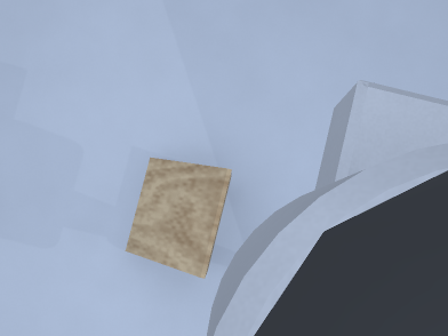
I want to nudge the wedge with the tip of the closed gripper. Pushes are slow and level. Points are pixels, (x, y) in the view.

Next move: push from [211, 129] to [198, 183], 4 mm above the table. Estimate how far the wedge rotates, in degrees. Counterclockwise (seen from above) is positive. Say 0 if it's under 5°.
0
